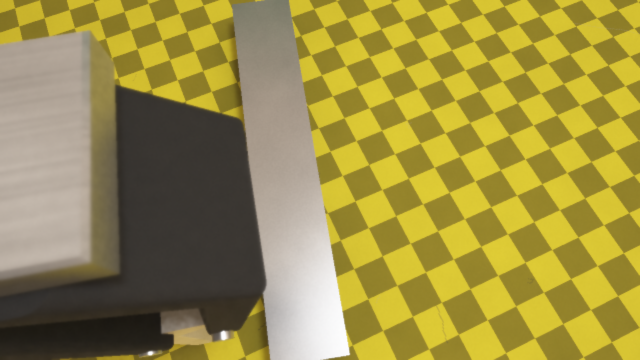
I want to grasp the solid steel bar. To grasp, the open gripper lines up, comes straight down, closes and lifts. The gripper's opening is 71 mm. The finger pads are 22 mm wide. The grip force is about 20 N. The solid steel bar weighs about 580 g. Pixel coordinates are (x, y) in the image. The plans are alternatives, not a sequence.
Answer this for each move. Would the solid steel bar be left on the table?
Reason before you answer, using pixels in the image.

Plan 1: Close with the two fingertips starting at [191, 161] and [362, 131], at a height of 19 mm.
Way in: clear.
Between the pads: nothing. They close 3 mm short of it.
Answer: Yes.

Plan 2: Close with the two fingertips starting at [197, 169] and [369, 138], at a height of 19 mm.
Way in: clear.
Between the pads: nothing. They close 2 mm short of it.
Answer: Yes.
